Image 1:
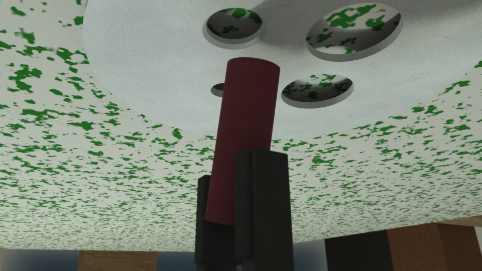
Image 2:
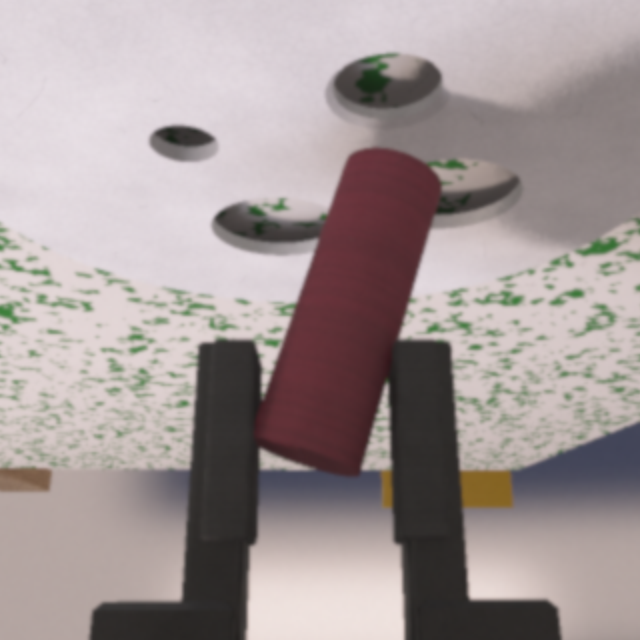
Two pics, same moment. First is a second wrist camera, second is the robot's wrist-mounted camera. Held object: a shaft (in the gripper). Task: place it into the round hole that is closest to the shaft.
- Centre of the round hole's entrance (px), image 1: (234, 30)
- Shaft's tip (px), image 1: (253, 66)
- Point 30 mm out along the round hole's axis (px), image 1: (237, 112)
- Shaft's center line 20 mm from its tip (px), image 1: (245, 127)
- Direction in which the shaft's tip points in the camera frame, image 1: [0.13, -0.98, 0.12]
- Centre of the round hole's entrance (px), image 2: (388, 94)
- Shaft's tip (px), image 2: (393, 177)
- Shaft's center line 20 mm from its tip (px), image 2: (360, 279)
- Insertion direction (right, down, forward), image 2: [-0.01, -0.93, 0.36]
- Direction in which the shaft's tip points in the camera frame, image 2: [0.30, -0.88, 0.36]
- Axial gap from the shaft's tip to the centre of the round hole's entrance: 12.7 mm
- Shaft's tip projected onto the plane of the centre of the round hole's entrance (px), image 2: (390, 114)
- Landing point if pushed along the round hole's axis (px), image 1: (252, 34)

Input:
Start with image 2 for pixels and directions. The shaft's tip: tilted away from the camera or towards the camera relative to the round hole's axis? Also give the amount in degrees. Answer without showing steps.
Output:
3° away

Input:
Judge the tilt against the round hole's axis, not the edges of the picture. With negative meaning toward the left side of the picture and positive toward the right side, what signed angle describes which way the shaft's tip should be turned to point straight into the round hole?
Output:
-17°

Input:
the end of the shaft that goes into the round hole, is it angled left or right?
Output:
right

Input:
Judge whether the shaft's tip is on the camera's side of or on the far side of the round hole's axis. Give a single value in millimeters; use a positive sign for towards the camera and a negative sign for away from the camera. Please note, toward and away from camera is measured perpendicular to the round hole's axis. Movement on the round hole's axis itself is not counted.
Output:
-6.2

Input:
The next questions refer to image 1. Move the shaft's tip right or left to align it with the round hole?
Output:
Left

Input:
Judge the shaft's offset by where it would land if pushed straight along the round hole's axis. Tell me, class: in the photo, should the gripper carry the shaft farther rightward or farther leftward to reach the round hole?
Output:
It should carry it farther leftward.

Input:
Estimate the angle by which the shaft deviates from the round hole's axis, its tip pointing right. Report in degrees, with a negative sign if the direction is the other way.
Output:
10
